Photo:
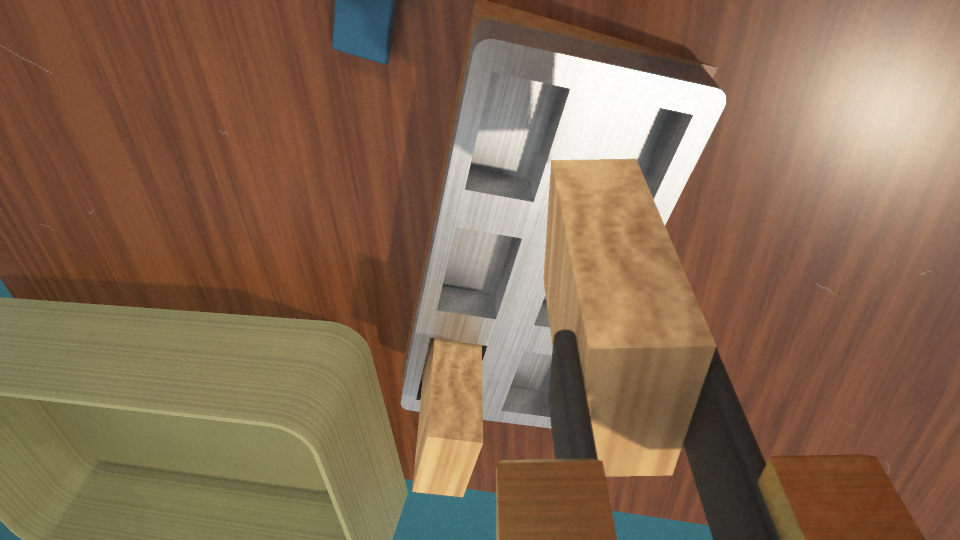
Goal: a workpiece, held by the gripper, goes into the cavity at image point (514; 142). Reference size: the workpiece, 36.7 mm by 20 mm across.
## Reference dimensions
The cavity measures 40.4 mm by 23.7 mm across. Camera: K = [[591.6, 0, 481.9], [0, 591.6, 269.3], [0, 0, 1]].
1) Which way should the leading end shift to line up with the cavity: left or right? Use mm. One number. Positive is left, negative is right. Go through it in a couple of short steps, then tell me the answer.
Leading end at (586, 223), cavity at (514, 142)
Gap along the axis ≈ 44.1 mm
Pushed straight in, it lands at (565, 142)
Its miss has a component of 50.5 px right
Scale that way ≈ 3.23 px/mm
Offset = 50.5 / 3.23 = 15.6 mm
=> 15.6

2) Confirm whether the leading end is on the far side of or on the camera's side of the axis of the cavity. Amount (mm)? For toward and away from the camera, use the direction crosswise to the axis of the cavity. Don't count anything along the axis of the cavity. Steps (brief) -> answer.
Leading end at (586, 223), cavity at (514, 142)
Gap along the axis ≈ 44.1 mm
Pushed straight in, it lands at (565, 142)
Its miss has a component of 10.9 px away from the camera
Scale that way ≈ 2.89 px/mm
Offset = 10.9 / 2.89 = 3.8 mm
=> 3.8 mm to the far side

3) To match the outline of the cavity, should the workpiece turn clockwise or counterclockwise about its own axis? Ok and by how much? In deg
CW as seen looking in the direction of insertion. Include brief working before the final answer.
Across its leading end, its midline runs from (546, 224) to (625, 222)
Matched to the cavity, that would run from (548, 216) to (623, 229)
So it's rolled about 13° counterclockwise
=> 13° clockwise

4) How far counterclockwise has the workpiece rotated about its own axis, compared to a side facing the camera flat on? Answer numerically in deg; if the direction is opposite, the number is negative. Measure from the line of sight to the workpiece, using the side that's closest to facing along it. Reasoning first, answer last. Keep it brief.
Across its leading end, its midline runs from (546, 224) to (625, 222)
Square to the camera, that would run from (548, 233) to (625, 213)
So it's rolled about 17° clockwise
=> -17

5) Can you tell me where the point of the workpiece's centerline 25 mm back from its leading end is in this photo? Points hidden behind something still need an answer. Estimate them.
(602, 287)

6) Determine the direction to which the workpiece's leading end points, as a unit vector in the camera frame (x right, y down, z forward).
[-0.01, -0.63, 0.77]

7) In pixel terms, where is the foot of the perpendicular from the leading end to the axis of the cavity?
(523, 222)
